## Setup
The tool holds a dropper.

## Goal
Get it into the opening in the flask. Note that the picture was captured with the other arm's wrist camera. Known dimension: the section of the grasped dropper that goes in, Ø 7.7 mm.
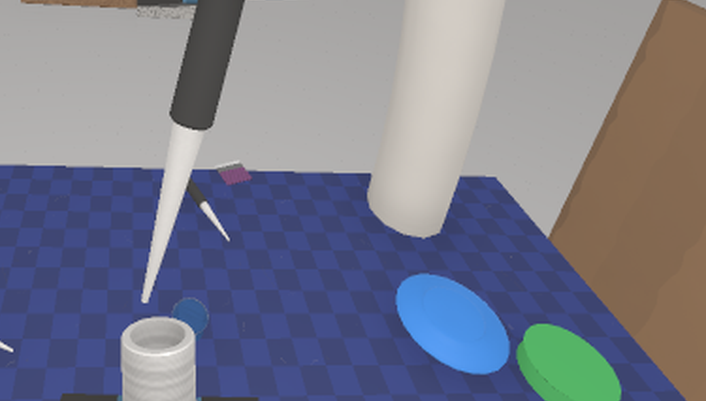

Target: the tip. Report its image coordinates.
(144, 301)
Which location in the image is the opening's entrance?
(157, 334)
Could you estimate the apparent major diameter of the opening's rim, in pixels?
56
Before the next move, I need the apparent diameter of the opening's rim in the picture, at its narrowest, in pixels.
29
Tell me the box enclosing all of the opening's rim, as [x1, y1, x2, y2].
[130, 320, 185, 349]
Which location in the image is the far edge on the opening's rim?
(157, 320)
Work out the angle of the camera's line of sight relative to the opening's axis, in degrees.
64
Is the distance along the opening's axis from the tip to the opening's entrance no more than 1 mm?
no
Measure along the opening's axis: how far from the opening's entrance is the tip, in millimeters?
9.4 mm
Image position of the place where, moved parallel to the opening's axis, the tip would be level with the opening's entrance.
(145, 343)
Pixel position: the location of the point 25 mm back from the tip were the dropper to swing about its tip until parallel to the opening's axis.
(142, 191)
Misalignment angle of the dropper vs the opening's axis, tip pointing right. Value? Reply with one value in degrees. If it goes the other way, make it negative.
-15
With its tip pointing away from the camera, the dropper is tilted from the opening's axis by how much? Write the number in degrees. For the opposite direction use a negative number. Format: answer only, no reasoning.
11
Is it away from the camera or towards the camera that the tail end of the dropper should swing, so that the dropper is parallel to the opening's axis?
away
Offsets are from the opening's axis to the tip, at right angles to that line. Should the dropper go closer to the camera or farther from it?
Farther
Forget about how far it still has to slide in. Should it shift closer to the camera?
No
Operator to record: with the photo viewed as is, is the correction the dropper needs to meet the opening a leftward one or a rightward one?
Rightward
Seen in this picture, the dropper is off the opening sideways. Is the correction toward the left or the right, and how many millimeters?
Toward the right, 3.0 mm
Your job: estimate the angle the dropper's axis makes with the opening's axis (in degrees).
18
